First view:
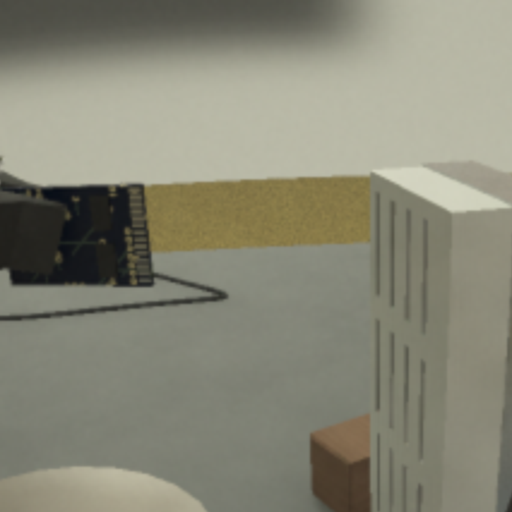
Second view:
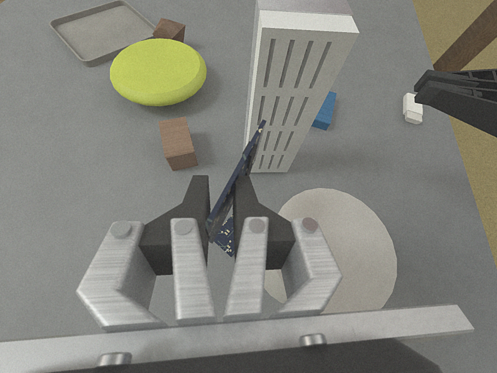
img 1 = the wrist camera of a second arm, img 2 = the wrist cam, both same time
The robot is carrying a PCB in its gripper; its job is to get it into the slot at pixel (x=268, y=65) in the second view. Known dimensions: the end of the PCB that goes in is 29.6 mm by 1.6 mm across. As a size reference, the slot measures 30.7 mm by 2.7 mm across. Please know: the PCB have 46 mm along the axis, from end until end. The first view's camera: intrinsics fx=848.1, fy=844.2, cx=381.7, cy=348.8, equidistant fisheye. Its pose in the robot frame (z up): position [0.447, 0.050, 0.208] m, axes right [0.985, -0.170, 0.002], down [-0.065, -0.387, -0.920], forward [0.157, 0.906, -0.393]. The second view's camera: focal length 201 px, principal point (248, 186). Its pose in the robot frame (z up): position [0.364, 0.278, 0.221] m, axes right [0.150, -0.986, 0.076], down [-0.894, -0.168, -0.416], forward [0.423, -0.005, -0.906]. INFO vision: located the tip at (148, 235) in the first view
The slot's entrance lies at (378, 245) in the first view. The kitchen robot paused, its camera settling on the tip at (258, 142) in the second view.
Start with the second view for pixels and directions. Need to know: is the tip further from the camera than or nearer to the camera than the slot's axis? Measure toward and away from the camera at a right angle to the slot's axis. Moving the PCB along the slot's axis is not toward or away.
nearer
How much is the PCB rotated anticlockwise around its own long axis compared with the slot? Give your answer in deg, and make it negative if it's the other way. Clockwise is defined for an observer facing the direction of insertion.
-2.4
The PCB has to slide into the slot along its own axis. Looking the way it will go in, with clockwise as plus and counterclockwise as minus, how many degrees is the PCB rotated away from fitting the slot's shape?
+2.4°
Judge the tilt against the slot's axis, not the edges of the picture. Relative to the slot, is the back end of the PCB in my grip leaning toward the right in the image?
No
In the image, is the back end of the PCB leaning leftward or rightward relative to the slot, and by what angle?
Leftward, 26.4°
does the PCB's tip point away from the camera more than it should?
yes
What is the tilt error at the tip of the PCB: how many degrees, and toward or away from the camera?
6.4° away from the camera
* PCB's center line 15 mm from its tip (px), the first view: (98, 236)
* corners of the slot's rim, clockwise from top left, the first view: (376, 191), (380, 193), (380, 298), (376, 295)
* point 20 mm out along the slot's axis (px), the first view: (310, 253)
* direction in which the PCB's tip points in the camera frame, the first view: [0.99, 0.03, -0.10]
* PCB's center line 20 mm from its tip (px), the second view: (239, 178)
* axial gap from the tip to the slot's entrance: 62.8 mm
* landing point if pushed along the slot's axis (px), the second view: (250, 53)
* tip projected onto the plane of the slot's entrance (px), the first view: (364, 212)
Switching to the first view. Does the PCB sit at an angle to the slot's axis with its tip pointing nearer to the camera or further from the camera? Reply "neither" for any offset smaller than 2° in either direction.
nearer
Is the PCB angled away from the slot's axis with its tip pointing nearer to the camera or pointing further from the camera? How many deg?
nearer, 26.3°
